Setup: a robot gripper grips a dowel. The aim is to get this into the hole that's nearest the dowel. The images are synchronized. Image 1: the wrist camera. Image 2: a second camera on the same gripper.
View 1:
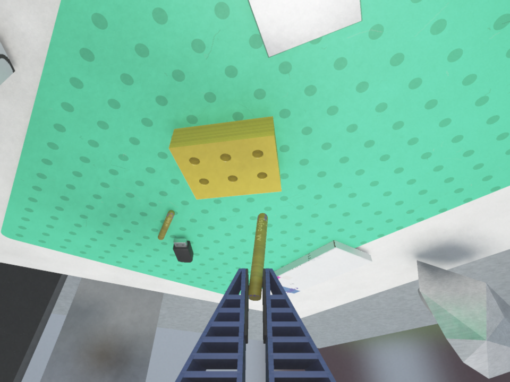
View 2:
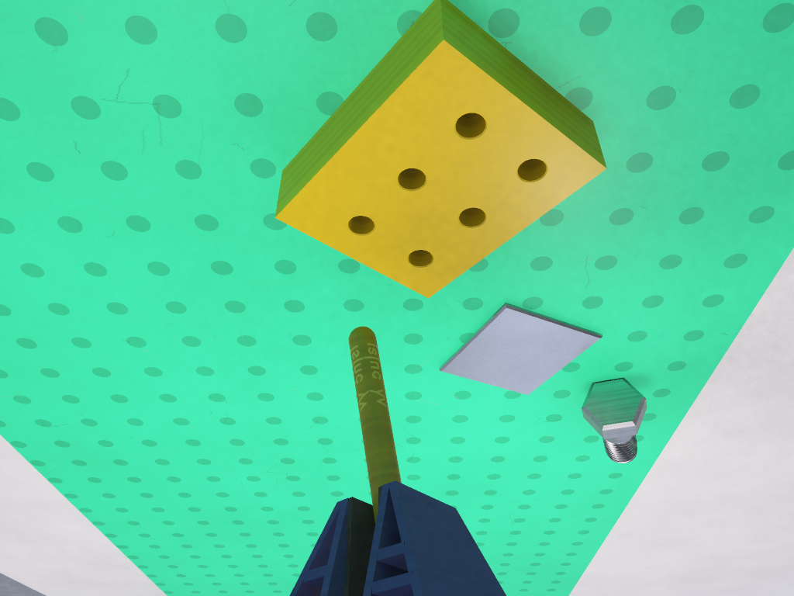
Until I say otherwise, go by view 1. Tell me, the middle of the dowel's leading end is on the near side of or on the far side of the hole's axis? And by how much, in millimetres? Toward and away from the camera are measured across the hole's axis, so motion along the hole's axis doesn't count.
Near side, 1.3 mm

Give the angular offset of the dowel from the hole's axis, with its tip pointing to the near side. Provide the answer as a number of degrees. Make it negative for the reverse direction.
-8

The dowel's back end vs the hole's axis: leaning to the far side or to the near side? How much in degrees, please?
Near side, 8°

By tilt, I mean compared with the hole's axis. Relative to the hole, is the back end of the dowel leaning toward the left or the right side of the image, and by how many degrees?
Toward the left side, 5 degrees
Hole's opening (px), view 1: (262, 175)
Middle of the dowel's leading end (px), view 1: (263, 214)
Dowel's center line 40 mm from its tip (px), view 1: (255, 285)
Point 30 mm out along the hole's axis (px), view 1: (262, 218)
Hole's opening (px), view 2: (361, 225)
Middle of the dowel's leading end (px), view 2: (360, 328)
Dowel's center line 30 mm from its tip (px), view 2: (383, 467)
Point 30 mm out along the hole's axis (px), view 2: (356, 333)
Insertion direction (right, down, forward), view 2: [0.00, -0.78, 0.62]
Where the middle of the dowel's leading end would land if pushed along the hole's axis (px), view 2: (364, 229)
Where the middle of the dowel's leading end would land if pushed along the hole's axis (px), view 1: (262, 174)

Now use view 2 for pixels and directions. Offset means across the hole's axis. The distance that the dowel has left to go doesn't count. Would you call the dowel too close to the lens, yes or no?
No

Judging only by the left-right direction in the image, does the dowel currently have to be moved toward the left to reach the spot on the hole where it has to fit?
Yes
